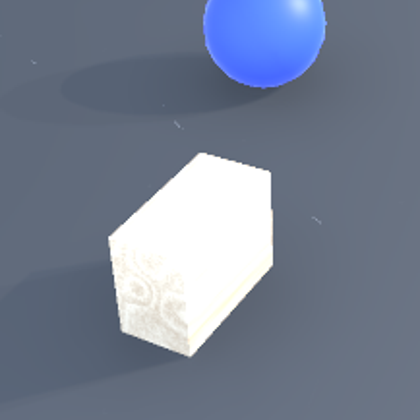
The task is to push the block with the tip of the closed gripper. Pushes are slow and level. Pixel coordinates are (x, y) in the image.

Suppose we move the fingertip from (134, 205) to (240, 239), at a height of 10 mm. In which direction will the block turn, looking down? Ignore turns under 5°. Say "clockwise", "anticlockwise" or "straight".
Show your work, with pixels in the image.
In the image, it goes mostly right.
The center of mass is at (195, 252). Projected to the push's height, it's at (197, 273).
The push's line passes above the center of mass.
Pushing right, above the center of mass, turns it clockwise.
Answer: clockwise
